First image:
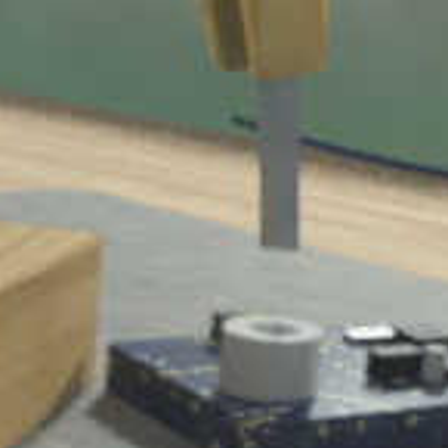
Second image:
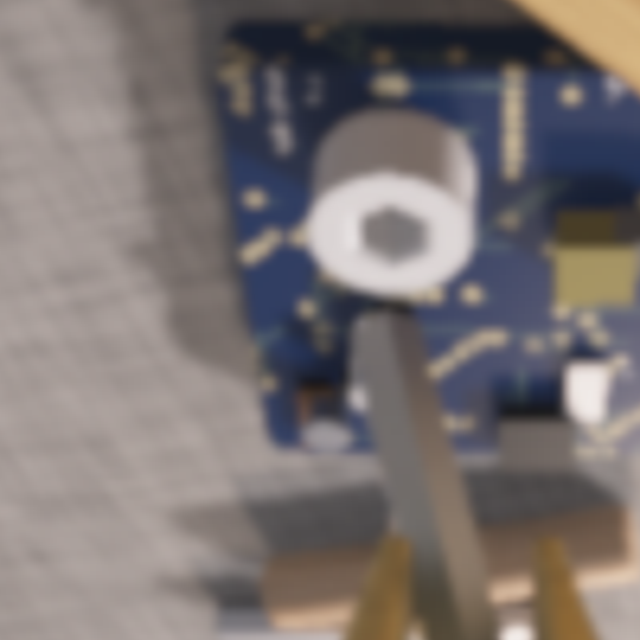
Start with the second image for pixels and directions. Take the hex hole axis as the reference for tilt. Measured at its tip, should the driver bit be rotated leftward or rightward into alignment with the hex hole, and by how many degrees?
Rightward, 12.5°
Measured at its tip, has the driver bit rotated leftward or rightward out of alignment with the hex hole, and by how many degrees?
Leftward, 12.5°
